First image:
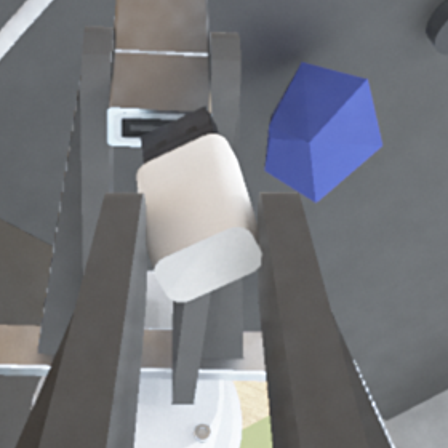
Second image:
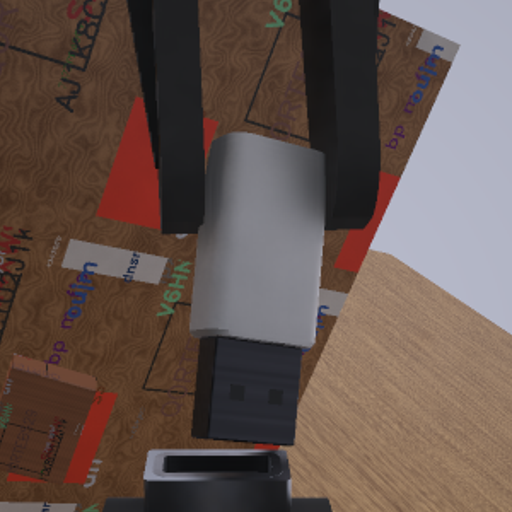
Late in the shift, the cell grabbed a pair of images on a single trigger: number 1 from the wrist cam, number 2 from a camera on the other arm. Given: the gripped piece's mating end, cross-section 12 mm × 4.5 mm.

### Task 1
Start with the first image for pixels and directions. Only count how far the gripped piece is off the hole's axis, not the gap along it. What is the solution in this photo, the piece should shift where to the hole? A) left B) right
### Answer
A
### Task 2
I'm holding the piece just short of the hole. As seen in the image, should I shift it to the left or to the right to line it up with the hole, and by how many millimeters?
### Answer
To the left, 3 mm
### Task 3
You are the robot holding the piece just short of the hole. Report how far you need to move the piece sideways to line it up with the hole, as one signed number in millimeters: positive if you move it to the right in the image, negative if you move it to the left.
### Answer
-3 mm
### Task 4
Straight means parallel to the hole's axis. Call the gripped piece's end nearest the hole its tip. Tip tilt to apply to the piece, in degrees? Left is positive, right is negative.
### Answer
-6°
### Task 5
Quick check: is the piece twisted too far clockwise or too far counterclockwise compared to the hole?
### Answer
counterclockwise
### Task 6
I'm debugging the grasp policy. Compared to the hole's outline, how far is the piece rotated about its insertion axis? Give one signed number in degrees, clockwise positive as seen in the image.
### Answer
-28°
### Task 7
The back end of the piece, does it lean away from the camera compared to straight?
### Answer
No
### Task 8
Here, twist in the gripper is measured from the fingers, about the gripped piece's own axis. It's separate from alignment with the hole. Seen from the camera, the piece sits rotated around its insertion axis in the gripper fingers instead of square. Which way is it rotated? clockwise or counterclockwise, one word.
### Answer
counterclockwise
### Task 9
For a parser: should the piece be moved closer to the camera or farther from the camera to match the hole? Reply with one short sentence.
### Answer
It should be moved farther from the camera.
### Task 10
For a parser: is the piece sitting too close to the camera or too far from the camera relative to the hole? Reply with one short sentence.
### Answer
It is too close to the camera.
